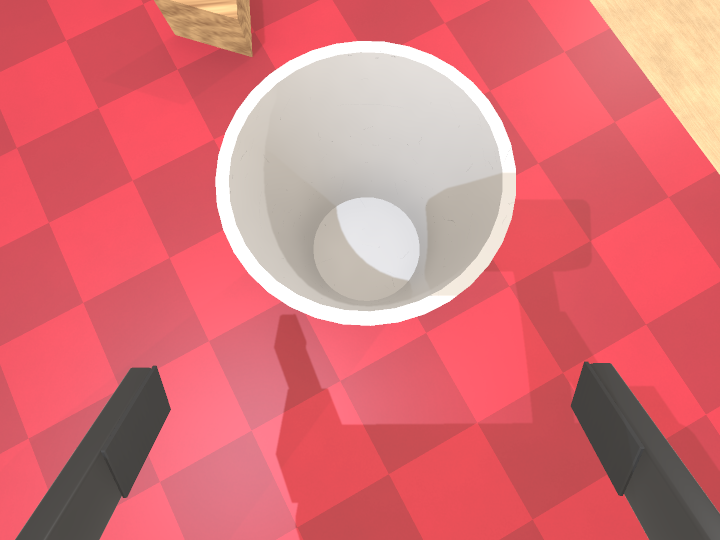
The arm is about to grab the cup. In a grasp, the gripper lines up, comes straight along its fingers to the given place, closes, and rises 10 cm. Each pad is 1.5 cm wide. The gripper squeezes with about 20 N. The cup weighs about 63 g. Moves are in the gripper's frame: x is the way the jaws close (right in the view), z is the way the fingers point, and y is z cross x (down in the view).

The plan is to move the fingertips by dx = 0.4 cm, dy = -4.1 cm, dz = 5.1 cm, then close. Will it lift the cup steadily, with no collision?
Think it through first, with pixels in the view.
Open fingertips: (209, 172) and (550, 166)
Their height above the table: 6.6 cm
Way in: clear.
The fingers overlap it by 3.4 cm from their tips.
Width at the pads: 7.7 cm
Once gripped, the pads press on it head-on.
Weight: about 63 g
Center of mass: (365, 224)
The pads can hold that.
Answer: Yes

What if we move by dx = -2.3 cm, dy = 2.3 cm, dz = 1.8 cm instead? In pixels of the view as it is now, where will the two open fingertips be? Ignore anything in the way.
(131, 401) and (463, 398)

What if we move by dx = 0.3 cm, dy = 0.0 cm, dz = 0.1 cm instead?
(176, 385) and (586, 381)
